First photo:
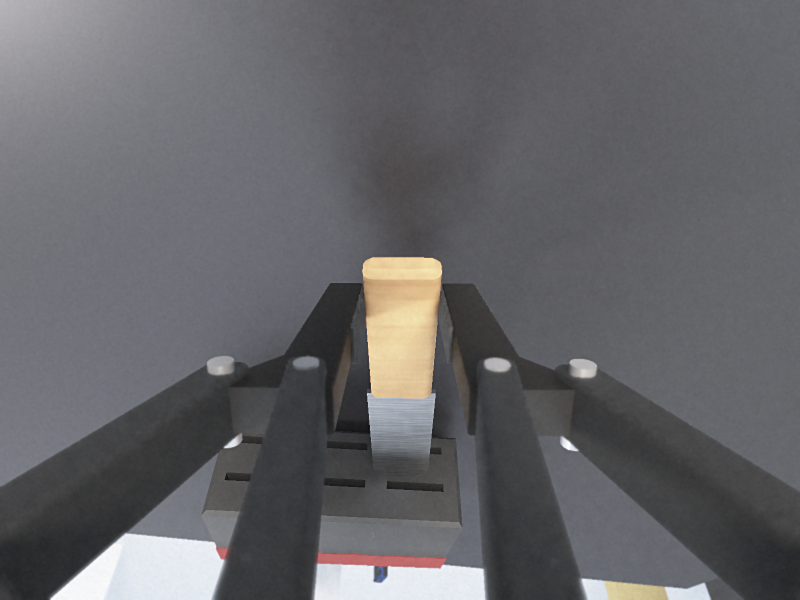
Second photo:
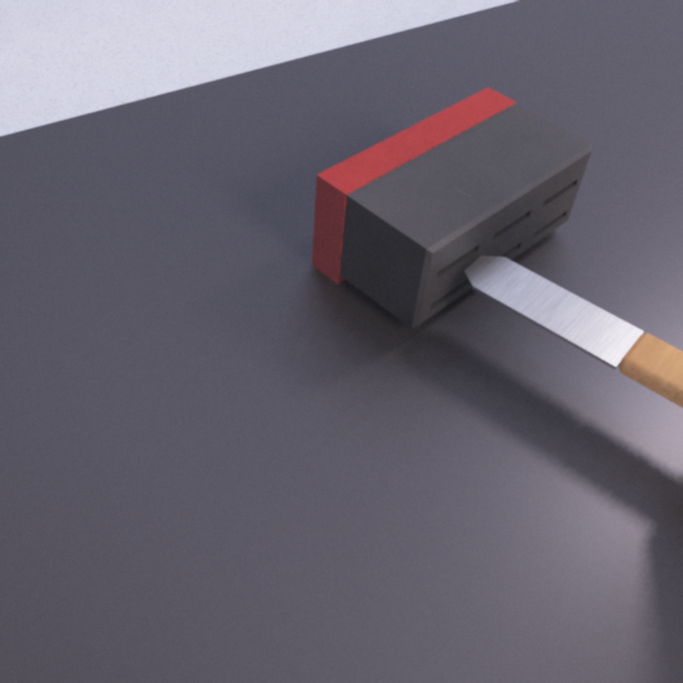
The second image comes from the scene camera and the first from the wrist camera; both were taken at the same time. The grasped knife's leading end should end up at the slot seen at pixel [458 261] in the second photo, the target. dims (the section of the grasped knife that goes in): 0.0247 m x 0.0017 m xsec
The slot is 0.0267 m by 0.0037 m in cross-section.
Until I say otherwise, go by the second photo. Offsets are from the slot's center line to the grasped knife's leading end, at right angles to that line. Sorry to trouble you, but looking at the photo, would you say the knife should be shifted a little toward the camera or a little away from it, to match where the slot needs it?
toward
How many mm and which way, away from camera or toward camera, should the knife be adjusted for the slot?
7.7 mm toward the camera.
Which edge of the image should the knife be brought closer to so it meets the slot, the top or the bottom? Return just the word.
bottom
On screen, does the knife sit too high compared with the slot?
Yes
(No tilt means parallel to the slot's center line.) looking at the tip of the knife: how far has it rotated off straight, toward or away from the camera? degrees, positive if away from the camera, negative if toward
-4°
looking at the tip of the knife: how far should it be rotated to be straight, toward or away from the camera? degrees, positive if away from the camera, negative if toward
+4°
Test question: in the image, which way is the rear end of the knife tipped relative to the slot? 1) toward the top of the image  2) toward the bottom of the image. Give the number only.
1
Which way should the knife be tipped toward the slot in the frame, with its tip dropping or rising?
rising
